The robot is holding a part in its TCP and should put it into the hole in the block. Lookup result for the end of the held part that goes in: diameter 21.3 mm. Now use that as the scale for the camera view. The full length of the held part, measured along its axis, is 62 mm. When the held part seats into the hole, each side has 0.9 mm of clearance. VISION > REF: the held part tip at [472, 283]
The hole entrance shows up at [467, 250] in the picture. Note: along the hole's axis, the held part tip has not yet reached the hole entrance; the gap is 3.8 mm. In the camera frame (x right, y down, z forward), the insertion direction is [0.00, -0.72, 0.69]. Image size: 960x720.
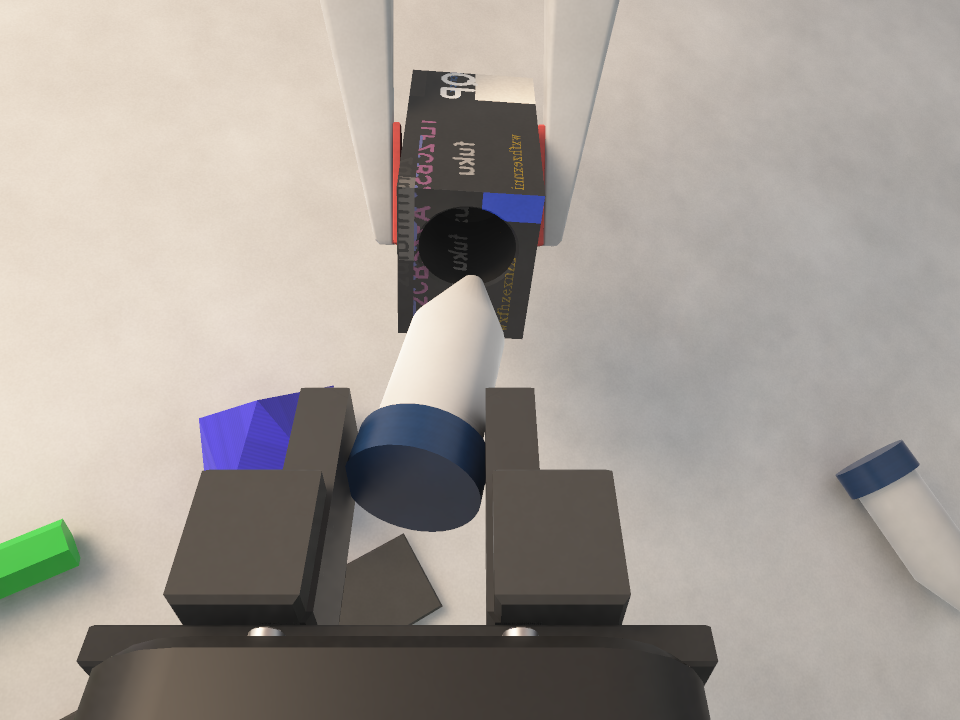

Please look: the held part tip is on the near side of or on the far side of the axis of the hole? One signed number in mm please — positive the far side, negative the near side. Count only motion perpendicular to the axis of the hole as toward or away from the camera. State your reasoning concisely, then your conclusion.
Leading end at [472, 283], hole at [467, 250]
Gap along the axis ≈ 3.8 mm
Pushed straight in, it lands at [472, 273]
Its miss has a component of 23.4 px to the far side
Scale that way ≈ 3.28 px/mm
Offset = 23.4 / 3.28 = 7.1 mm
Answer: 7.1
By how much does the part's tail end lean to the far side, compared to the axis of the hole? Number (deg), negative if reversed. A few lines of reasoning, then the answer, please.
If it were straight, the part would be seen about 40° from end-on
It's seen about 39° from end-on
Its tail end leans 40 - 39 = 1° to the near side, so its leading end points to the far side
Answer: -1
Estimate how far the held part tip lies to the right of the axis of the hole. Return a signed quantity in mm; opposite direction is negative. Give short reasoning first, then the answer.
Leading end at [472, 283], hole at [467, 250]
Gap along the axis ≈ 3.8 mm
Pushed straight in, it lands at [472, 273]
Its miss has a component of 6.0 px right
Scale that way ≈ 4.16 px/mm
Offset = 6.0 / 4.16 = 1.4 mm
Answer: 1.4
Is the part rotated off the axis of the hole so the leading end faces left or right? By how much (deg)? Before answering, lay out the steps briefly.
Leading end at [472, 283]
50 mm back along its center line: [426, 441]
If it were straight, that would be at [471, 451]
The difference has a component of 45.0 px left
At about 5.18 px/mm, that's 45.0 / 5.18 = 8.7 mm
Its tail end leans asin(8.7 / 50) = 10° that way, so its leading end points right
Answer: Right, 10 degrees
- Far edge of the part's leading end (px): [472, 292]
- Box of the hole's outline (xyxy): [418, 209, 516, 287]
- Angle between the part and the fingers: 10 degrees
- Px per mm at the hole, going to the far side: 3.4
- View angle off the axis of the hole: 38 degrees
